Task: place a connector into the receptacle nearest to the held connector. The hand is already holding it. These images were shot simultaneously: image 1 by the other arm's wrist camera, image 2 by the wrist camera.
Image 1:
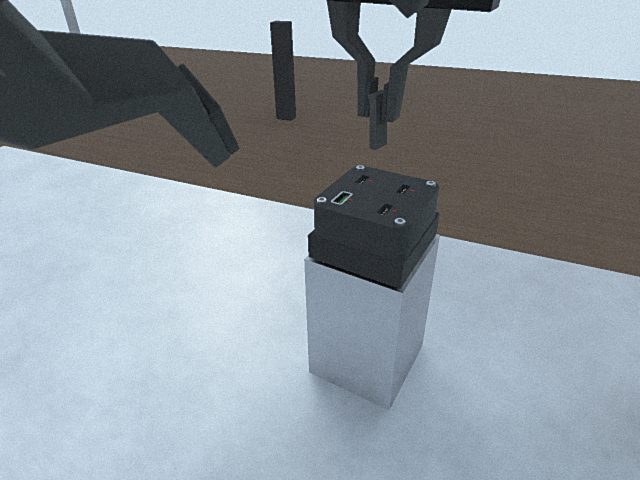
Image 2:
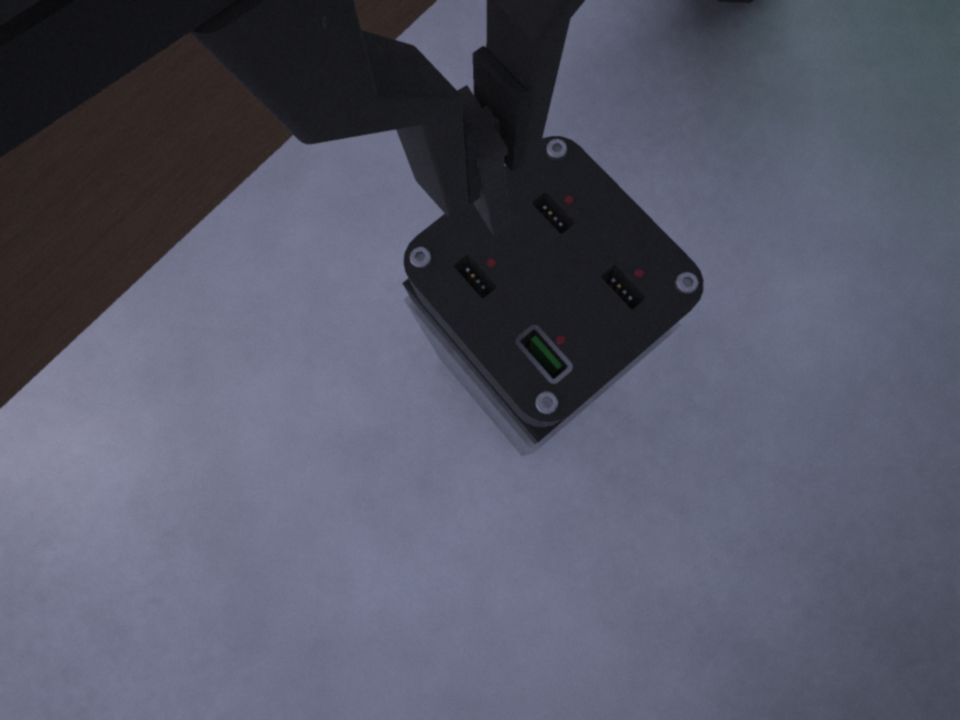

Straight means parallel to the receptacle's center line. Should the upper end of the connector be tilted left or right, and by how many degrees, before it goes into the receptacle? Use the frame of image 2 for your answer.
Right, 4 degrees
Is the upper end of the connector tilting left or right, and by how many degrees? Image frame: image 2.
Left, 4 degrees
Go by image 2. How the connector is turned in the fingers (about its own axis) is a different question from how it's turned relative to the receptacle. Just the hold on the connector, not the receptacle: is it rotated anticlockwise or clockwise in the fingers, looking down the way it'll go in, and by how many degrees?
Clockwise, 11°
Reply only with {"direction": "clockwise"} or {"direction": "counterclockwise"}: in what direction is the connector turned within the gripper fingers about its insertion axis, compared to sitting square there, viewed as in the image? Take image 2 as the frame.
{"direction": "clockwise"}
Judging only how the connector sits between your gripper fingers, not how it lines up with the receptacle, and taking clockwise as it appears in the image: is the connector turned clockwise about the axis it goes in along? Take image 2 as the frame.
Yes
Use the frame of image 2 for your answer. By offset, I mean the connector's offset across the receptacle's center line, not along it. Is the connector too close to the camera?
No.
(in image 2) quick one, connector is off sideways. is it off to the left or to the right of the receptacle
to the right
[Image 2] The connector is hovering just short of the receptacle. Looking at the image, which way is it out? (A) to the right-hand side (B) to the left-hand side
A
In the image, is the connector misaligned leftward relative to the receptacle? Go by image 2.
No
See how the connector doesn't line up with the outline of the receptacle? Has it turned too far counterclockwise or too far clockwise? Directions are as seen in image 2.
clockwise
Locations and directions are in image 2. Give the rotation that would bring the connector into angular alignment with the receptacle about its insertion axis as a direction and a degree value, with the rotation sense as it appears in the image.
anticlockwise 11 deg
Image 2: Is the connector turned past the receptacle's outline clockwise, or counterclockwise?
clockwise
